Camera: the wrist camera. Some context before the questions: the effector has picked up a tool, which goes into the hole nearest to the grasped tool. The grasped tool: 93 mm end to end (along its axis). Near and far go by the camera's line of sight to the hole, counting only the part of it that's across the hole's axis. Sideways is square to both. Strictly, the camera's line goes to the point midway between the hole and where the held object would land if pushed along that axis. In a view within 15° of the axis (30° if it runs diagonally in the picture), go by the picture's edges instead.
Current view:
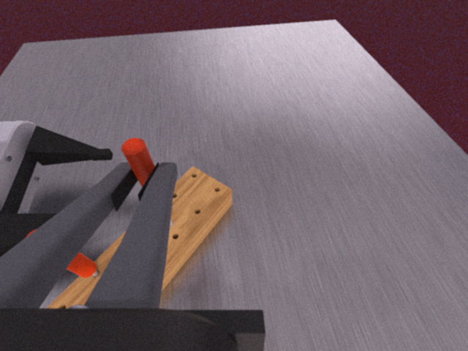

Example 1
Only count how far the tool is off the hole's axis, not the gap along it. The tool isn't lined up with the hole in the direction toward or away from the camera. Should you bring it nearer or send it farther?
Nearer
